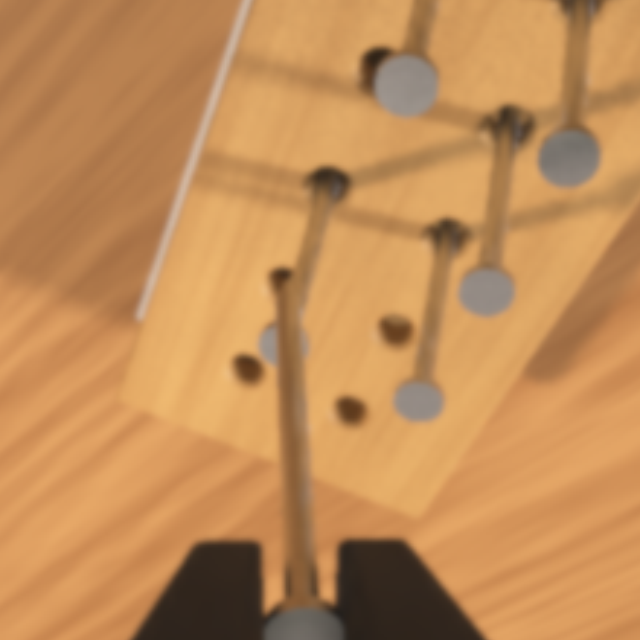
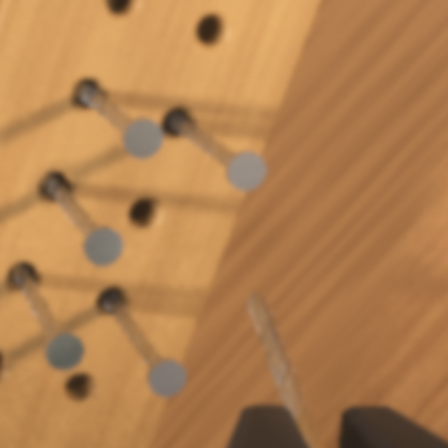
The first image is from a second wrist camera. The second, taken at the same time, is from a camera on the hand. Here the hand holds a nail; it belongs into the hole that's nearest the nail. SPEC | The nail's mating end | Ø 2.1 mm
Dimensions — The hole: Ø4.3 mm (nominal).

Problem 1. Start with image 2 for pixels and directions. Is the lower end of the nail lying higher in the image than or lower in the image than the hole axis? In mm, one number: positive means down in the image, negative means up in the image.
-1
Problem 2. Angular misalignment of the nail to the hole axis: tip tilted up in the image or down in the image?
up
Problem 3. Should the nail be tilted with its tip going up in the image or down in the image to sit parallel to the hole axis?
down
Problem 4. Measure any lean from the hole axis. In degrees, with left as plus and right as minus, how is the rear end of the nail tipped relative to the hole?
+11°
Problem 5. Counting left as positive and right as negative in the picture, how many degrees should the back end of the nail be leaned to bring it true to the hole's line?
-11°
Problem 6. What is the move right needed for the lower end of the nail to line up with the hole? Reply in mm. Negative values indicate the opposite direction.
-3
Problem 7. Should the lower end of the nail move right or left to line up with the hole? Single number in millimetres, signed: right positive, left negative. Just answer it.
-3
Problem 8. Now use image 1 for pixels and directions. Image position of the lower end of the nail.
(286, 281)
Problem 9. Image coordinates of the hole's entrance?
(380, 71)
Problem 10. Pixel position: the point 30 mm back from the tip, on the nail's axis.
(299, 538)
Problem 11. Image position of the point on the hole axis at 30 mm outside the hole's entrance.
(329, 265)
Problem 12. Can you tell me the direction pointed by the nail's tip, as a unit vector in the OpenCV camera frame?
[-0.01, -0.72, 0.69]
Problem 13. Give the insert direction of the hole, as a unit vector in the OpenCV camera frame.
[0.19, -0.78, 0.60]
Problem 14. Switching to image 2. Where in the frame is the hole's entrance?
(144, 214)
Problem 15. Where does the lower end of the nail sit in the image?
(252, 290)
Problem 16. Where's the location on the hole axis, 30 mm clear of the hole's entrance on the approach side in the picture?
(220, 290)
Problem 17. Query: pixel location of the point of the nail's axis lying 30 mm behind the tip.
(309, 441)
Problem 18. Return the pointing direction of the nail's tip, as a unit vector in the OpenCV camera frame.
[0.00, -0.33, 0.94]
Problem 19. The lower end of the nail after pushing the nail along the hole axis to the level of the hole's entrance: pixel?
(166, 209)
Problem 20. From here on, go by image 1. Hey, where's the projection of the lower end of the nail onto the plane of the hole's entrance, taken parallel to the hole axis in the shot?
(347, 74)
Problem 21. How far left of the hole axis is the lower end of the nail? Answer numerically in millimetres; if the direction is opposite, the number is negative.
3
